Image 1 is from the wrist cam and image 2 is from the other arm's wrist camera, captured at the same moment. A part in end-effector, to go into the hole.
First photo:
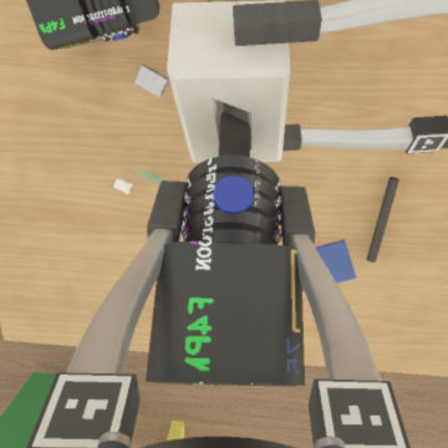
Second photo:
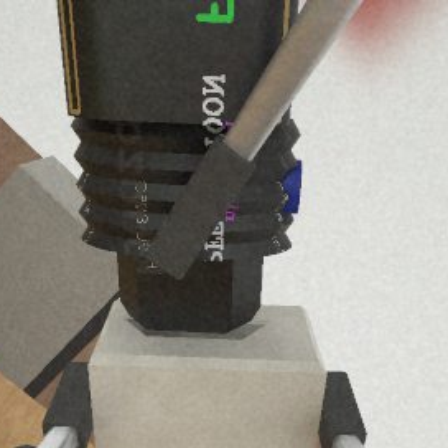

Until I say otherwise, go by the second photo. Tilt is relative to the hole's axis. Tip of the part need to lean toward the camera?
No

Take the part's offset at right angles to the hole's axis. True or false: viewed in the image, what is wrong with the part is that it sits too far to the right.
False

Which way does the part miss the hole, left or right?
left

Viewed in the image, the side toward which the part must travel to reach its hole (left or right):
Right

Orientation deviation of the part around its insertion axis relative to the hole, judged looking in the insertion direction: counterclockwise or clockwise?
clockwise

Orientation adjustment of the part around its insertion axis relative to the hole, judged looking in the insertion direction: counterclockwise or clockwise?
counterclockwise

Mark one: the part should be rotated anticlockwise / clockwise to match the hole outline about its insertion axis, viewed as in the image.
anticlockwise
